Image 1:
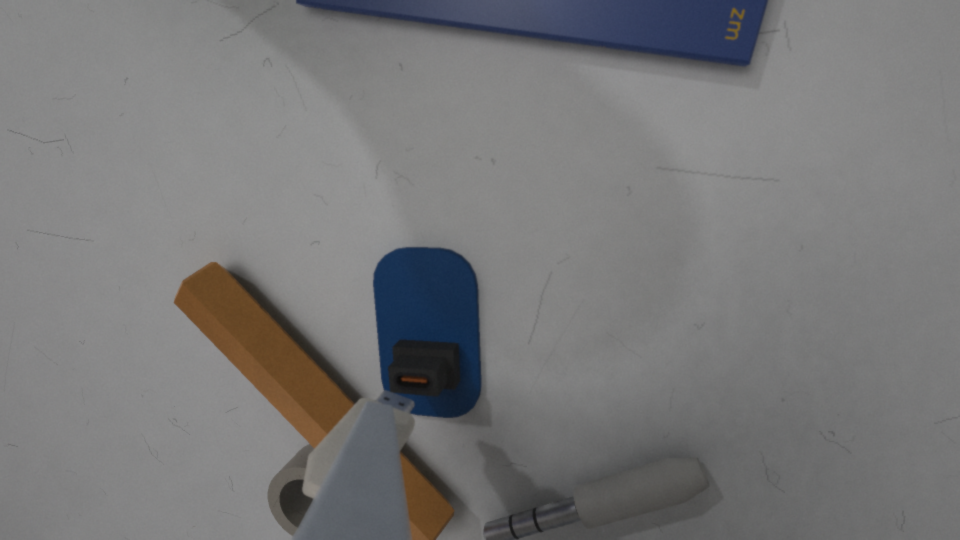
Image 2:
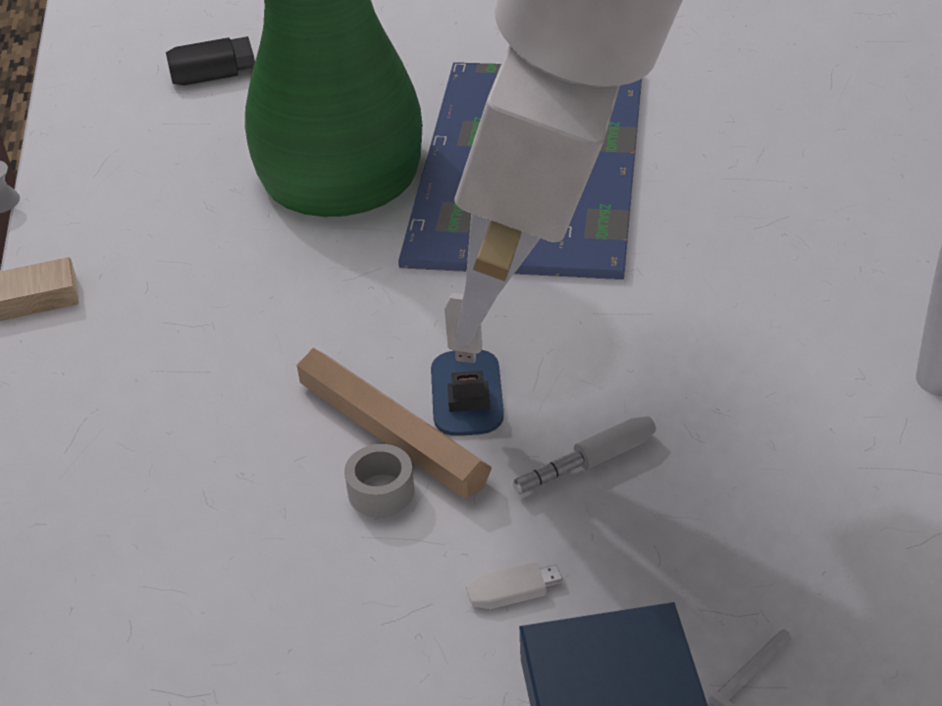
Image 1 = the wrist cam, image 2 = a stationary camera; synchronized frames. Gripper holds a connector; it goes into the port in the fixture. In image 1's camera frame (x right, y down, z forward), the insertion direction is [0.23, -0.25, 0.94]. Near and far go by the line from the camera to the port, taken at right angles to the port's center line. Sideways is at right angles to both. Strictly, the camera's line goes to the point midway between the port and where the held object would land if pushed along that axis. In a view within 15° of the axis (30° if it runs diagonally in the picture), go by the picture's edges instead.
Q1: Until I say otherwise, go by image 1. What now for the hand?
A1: Roll the connector 17 deg counterclockwise, as seen from its tail end. Then push it straight in.
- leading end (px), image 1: (398, 399)
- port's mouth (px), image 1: (412, 381)
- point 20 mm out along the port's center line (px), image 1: (380, 423)
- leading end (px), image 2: (466, 360)
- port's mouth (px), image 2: (467, 377)
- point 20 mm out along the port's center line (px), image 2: (464, 341)
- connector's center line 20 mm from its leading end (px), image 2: (463, 323)
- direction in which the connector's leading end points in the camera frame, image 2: [0.05, 0.72, 0.69]
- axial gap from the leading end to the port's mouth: 9 mm
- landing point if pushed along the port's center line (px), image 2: (467, 377)
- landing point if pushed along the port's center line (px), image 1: (412, 381)
